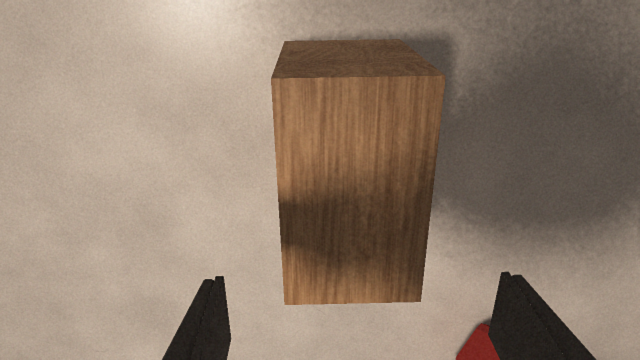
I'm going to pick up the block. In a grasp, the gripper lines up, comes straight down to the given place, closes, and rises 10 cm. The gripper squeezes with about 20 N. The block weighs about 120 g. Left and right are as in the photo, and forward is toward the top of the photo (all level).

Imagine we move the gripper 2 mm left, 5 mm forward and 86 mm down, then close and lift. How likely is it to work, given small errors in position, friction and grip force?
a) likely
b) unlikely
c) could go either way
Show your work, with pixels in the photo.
Open fingertips: (258, 143) and (407, 142)
Their height above the table: 15 mm
Way in: clear.
The fingers overlap it by 49 mm from their tips.
Width at the pads: 43 mm
Once gripped, the pads press on it head-on.
Weight: about 120 g
Center of mass: (347, 160), 1 mm horizontally from the middle of where it's gripped
The pads can hold that.
Answer: a

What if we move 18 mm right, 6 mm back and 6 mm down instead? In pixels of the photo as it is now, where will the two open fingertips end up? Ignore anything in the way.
(310, 309) and (555, 305)
